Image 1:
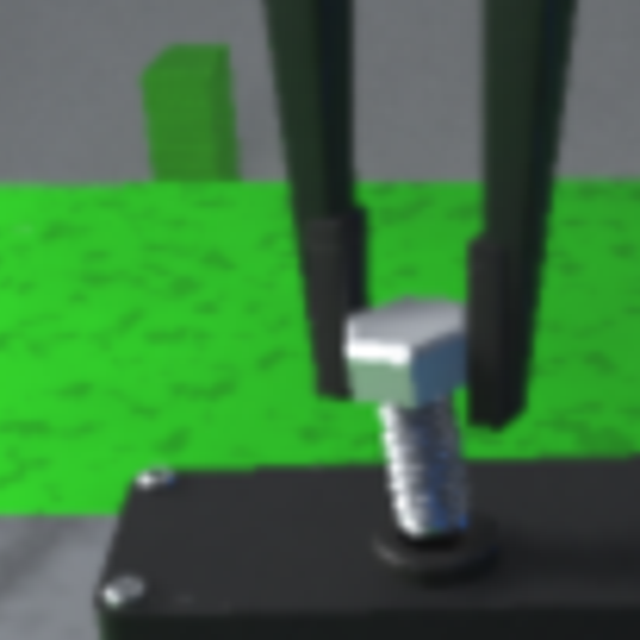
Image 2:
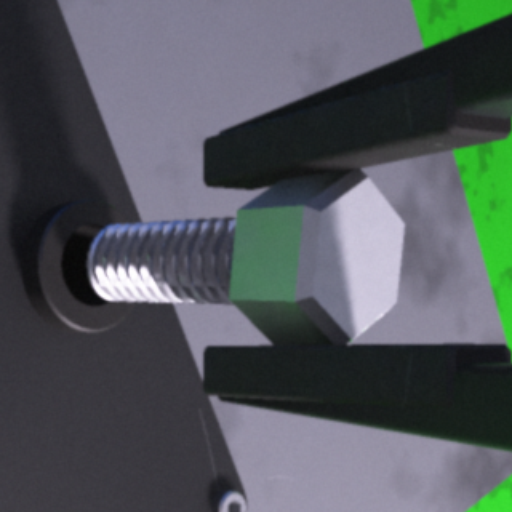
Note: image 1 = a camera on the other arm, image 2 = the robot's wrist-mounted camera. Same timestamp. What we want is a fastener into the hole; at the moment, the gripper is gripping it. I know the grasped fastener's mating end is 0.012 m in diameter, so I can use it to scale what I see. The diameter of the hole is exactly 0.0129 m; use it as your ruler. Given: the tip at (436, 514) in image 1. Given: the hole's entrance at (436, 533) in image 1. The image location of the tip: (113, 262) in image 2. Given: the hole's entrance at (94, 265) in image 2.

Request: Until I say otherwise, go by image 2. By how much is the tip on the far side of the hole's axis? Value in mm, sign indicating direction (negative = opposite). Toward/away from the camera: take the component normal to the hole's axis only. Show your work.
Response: Image 2: tip at (113, 262), hole at (94, 265)
Image 1: tip at (436, 514), hole at (436, 533)
Let g be the gap along the axis, d the offset away from image 2's camera, and s the offset downward in image 2
s ≈ -0.1 mm
In image 2 it looks 2.7 mm out along the axis: 0.69 g + 0.72 d = 2.7
In image 1 it looks 3.0 mm out along the axis: 0.86 g - 0.47 d + 0.18 s = 3.0
Solving: g = 3.6 mm, d = 0.3 mm
=> 0.3
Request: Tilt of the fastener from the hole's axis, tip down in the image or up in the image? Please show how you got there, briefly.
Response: Tip at (113, 262)
30 mm back along its center line: (317, 259)
If it were straight, that would be at (304, 238)
The difference has a component of 22.2 px down in the image
At about 8.29 px/mm, that's 22.2 / 8.29 = 2.7 mm
Its tail end leans asin(2.7 / 30) = 5° that way, so its tip points up in the image
=> up
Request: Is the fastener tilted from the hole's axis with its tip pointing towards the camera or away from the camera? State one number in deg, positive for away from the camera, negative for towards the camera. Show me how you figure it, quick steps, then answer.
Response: If it were straight, the fastener would be seen about 45° from end-on
It's seen about 49° from end-on
Its tail end leans 49 - 45 = 4° away from the camera, so its tip points towards the camera
=> -4
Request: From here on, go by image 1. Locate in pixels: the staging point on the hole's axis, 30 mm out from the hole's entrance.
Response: (431, 366)
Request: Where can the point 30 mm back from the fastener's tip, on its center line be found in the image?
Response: (410, 350)
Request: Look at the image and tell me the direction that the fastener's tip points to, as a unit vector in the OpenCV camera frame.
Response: [0.20, 0.81, 0.55]
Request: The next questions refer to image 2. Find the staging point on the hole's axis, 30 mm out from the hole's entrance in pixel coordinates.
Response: (274, 243)
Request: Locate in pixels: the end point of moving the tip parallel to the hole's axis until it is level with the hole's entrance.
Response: (95, 264)
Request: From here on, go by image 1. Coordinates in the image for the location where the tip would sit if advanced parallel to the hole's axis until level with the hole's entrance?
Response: (436, 534)
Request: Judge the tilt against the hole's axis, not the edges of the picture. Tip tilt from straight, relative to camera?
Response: 2° away from the camera.
